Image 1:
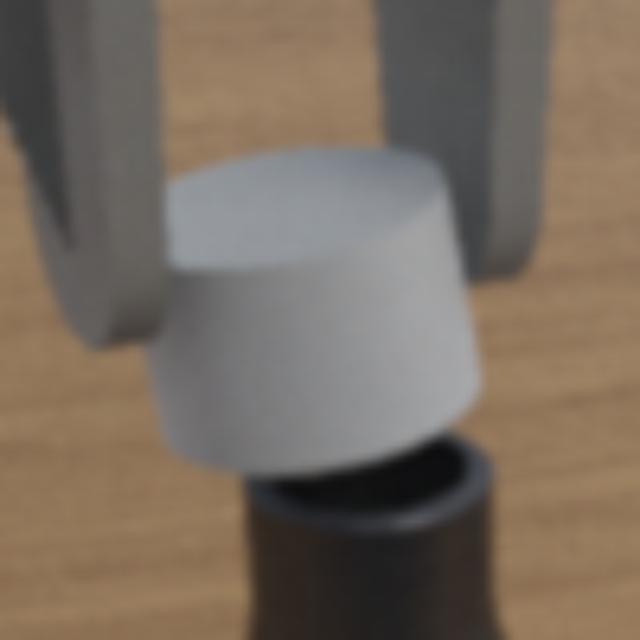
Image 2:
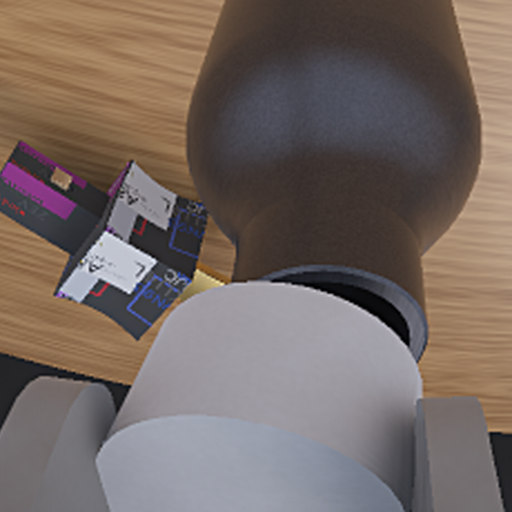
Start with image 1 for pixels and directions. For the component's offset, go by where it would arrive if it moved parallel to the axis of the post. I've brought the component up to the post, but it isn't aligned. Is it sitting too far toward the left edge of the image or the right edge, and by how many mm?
The left edge, 3.6 mm

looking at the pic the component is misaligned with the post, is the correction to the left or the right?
to the right

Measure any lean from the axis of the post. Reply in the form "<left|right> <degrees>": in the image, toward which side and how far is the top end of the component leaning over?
left 8

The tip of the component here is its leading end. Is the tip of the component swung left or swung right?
It's swung right.

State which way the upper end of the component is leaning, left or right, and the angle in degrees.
Left, 8 degrees

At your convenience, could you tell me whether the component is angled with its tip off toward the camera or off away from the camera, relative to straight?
Toward

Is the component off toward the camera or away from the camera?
toward the camera
